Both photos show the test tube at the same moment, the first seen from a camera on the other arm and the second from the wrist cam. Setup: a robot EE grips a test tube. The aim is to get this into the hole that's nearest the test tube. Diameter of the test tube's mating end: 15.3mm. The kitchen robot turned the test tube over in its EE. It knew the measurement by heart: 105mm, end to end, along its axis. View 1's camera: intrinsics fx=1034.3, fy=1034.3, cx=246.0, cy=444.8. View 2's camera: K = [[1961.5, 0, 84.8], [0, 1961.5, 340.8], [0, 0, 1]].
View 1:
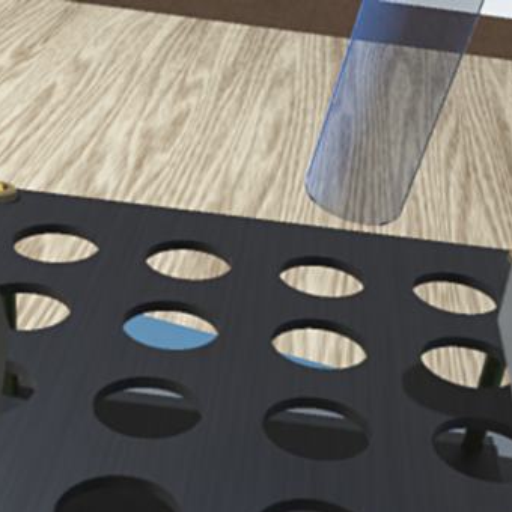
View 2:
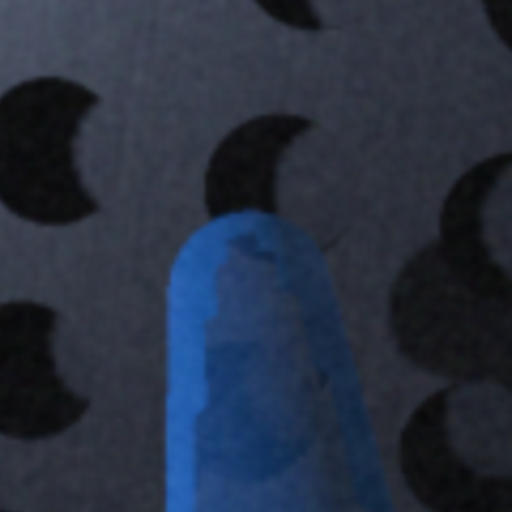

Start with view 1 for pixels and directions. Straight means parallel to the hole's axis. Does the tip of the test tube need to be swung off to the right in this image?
Yes.
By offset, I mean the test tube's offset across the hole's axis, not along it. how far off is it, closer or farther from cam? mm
closer, 4.1 mm
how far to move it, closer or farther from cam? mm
farther, 4.1 mm
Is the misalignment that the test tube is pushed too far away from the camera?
No
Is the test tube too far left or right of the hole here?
right
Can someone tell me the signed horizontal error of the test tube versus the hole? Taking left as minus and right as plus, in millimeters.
+1.2 mm
